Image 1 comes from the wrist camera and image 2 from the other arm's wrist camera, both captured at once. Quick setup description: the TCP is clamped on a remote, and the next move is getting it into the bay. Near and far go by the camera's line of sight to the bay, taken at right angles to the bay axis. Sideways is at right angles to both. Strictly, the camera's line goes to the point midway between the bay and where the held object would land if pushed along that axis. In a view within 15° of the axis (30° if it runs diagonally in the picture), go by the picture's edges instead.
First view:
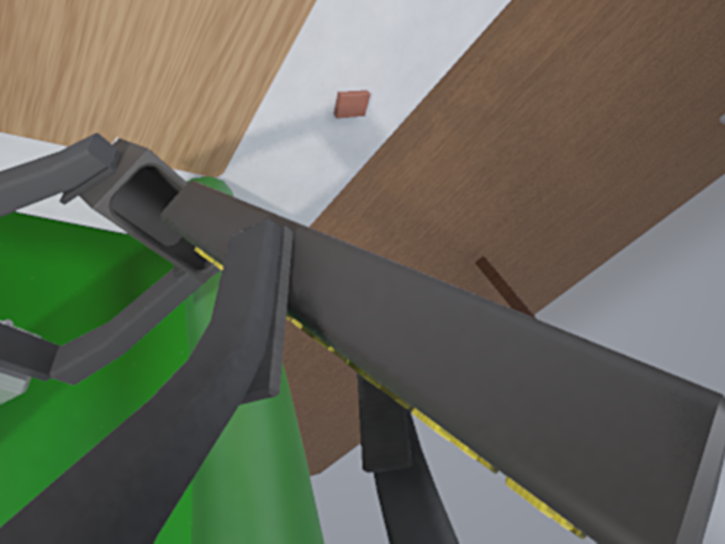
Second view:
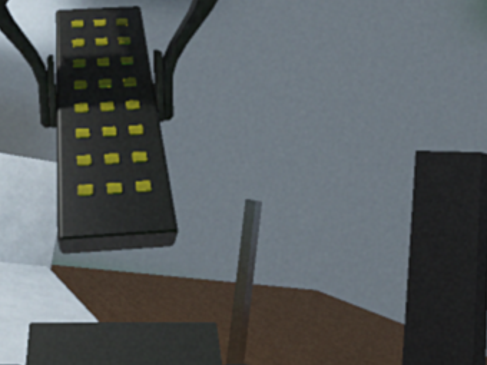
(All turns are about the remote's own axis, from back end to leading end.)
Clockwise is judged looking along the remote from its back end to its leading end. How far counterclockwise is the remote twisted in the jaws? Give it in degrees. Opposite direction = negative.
0
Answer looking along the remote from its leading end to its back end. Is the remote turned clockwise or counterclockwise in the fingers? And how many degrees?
0°
